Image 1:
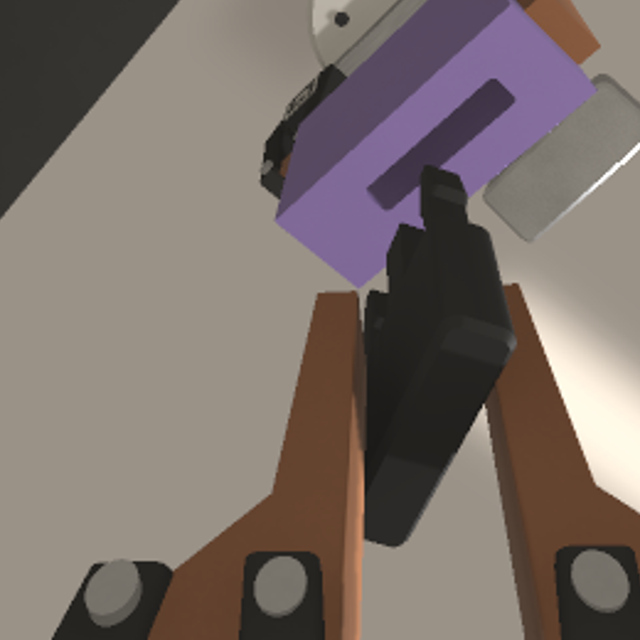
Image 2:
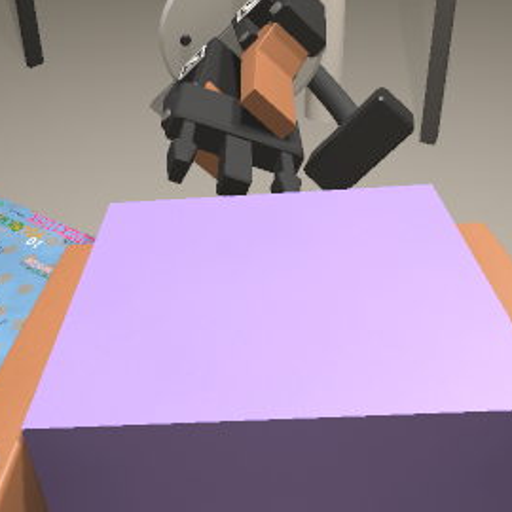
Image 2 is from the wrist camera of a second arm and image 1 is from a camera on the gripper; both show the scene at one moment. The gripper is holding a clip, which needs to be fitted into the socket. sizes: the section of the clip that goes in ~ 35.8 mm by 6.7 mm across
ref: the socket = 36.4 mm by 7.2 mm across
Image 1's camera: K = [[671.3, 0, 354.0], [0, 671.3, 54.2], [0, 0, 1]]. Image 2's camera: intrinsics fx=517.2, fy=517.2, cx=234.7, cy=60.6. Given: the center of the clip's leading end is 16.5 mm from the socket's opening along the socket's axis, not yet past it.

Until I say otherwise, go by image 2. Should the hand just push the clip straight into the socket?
Not yet. Turn the clip 25 deg clockwise, as seen from its back end. Shift the clip 11.8 mm to the right and 2.7 mm further from the camera. Then push it straight in.

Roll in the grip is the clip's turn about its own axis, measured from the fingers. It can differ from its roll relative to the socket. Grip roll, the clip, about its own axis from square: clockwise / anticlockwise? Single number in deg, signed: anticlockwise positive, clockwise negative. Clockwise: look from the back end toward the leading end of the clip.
-24
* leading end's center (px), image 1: (410, 241)
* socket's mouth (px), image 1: (437, 147)
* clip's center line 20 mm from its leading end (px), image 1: (415, 319)
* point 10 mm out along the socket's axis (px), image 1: (441, 173)
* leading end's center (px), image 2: (233, 188)
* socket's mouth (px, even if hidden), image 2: (287, 243)
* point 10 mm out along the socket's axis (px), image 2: (284, 213)
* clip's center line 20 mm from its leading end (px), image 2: (235, 146)
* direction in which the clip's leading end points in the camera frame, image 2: [-0.02, 0.36, -0.93]
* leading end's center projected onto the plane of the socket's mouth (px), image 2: (232, 234)
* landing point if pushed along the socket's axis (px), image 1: (407, 192)

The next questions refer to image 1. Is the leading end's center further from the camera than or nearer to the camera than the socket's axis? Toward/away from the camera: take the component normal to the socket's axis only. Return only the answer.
further
